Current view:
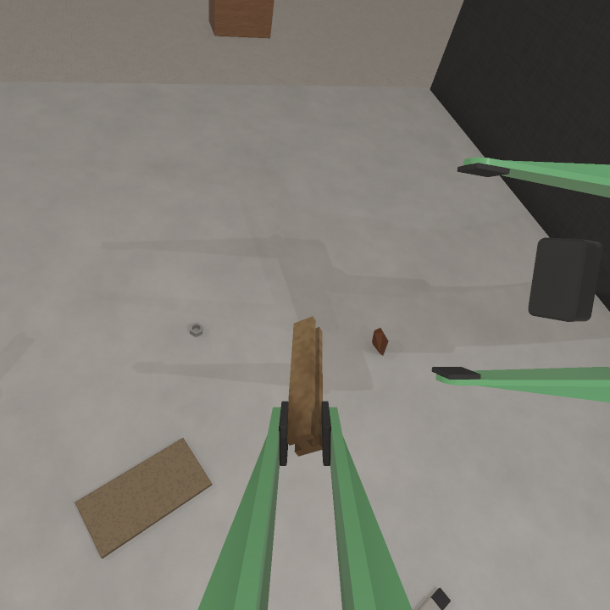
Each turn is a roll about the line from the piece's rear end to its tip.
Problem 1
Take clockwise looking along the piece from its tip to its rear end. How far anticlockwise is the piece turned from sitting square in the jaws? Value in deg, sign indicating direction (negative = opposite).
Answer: -26

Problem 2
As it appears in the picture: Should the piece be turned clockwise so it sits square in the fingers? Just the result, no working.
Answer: Yes

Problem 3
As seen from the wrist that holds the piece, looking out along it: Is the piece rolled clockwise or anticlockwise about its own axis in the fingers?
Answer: Anticlockwise
